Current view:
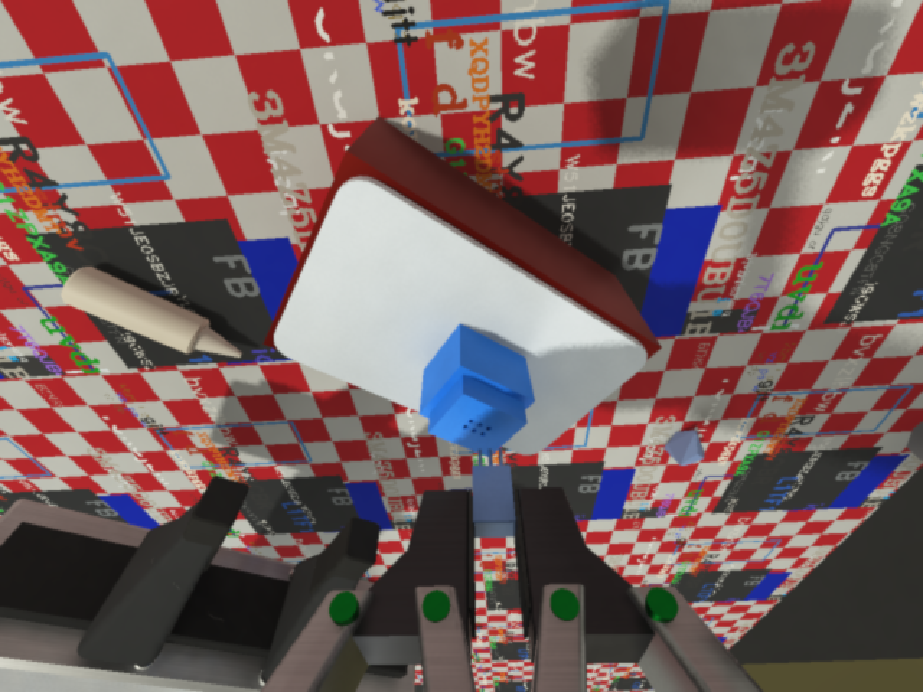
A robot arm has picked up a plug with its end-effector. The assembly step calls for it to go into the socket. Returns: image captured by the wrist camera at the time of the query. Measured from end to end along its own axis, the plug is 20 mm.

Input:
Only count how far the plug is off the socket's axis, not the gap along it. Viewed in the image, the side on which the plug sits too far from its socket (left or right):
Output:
Right

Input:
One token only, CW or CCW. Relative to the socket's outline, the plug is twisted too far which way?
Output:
CCW

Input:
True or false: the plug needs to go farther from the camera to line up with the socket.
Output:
False

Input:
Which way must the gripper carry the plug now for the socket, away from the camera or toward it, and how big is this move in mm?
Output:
Toward the camera, 6 mm.

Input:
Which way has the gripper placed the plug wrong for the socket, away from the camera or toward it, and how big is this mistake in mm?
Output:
Away from the camera, 6 mm.
